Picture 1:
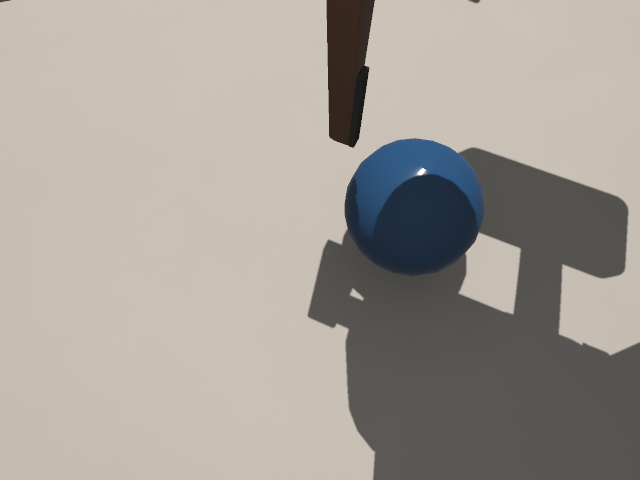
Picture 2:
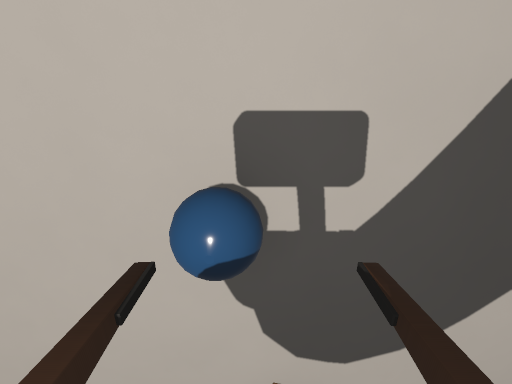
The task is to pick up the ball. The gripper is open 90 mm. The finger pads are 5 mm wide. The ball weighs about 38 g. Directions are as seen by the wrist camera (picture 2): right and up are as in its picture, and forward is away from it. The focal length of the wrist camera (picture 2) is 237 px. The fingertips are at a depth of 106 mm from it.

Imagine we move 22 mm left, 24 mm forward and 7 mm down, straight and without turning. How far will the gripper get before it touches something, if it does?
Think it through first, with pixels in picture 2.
Path of the gripper's tip: (256, 265) to (216, 263)
Height above the table: 50 mm to 29 mm
Nothing is in the way.
Answer: All the way

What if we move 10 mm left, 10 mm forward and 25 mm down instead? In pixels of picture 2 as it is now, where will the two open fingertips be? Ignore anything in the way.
(144, 310) and (328, 310)

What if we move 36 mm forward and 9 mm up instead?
(181, 232) and (331, 232)
